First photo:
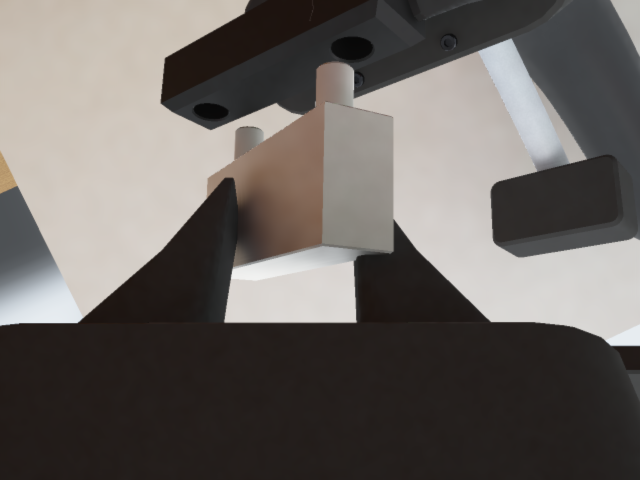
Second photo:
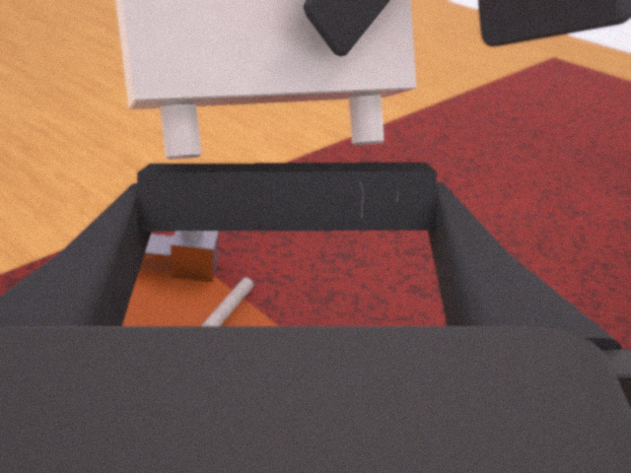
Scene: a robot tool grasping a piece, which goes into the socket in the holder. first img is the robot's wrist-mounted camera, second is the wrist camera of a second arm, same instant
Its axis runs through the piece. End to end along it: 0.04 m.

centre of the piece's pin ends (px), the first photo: (286, 103)
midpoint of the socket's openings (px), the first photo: (274, 84)
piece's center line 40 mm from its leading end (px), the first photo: (282, 266)
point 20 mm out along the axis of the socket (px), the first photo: (271, 161)
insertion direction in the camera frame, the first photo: [0.02, -0.96, 0.28]
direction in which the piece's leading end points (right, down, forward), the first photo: [0.02, -0.99, 0.15]
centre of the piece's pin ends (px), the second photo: (280, 150)
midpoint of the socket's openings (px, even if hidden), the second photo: (282, 165)
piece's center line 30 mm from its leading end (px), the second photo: (269, 20)
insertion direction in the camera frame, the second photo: [0.00, 1.00, 0.03]
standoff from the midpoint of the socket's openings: 3.0 mm
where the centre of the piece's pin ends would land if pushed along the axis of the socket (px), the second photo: (280, 163)
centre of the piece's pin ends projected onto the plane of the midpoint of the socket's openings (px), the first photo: (287, 92)
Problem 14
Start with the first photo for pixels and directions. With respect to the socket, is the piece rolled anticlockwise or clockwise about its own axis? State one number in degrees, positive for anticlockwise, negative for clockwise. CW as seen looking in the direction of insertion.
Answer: +21
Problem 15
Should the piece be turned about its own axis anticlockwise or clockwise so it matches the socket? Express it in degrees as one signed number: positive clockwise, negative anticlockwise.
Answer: +21
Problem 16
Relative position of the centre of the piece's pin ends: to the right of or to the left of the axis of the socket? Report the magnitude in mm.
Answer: right, 3.1 mm
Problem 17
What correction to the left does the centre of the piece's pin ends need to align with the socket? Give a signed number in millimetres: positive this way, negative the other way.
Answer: +3.1
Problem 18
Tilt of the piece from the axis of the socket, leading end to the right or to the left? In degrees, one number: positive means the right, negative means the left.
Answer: 0
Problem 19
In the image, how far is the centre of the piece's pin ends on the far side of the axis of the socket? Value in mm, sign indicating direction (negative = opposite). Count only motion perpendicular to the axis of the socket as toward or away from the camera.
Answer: +3.5
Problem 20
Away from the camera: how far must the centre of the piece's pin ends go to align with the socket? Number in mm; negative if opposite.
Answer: -3.5
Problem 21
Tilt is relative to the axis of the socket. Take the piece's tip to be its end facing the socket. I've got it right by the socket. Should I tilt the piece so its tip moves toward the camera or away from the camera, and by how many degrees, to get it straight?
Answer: Tip away from the camera, 7°
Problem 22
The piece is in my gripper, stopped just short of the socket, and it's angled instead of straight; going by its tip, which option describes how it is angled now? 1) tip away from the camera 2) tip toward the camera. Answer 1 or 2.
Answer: 2
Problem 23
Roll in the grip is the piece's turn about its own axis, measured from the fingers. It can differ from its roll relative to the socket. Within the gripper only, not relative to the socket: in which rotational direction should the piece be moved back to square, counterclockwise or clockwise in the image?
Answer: Counterclockwise
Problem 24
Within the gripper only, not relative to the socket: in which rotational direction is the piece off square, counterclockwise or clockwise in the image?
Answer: Clockwise
